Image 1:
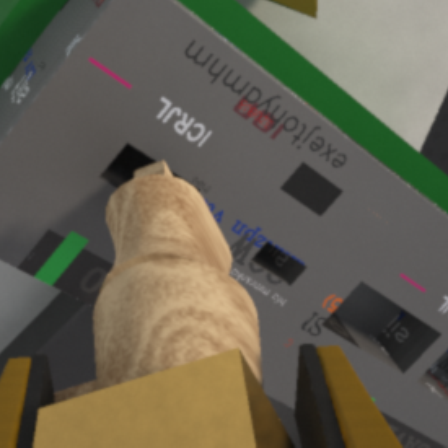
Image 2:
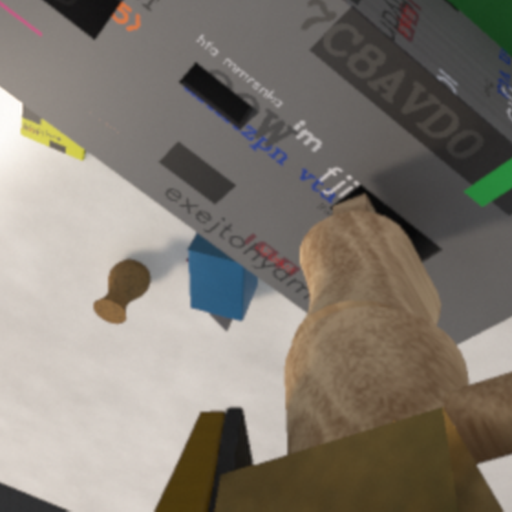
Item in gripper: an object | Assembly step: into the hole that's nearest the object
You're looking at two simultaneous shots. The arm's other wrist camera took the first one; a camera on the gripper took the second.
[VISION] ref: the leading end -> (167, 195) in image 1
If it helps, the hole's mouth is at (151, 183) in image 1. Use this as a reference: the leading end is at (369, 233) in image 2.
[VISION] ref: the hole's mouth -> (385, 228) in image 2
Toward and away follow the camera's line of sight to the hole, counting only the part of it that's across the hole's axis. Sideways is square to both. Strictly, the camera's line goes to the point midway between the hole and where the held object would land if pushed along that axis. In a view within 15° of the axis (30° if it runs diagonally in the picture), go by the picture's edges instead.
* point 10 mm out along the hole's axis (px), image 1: (162, 208)
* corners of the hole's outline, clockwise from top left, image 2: (331, 208), (360, 185), (441, 249), (409, 269)
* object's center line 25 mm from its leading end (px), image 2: (374, 332)
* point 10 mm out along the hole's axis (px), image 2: (376, 266)
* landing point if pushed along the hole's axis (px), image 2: (372, 221)
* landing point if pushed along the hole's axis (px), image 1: (163, 187)
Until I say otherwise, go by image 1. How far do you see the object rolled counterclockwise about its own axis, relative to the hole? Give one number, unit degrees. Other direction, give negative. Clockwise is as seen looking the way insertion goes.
-25
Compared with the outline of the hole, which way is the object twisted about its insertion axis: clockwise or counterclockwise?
It's twisted clockwise.
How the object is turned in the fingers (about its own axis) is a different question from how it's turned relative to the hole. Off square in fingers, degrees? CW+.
-21°
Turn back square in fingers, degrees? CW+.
+21°
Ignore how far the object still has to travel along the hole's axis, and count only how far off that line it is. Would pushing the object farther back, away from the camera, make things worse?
Yes
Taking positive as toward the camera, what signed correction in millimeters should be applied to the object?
+2.3 mm
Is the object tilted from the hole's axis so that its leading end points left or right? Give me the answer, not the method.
right
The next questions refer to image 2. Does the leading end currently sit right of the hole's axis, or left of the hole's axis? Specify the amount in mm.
3.0 mm left
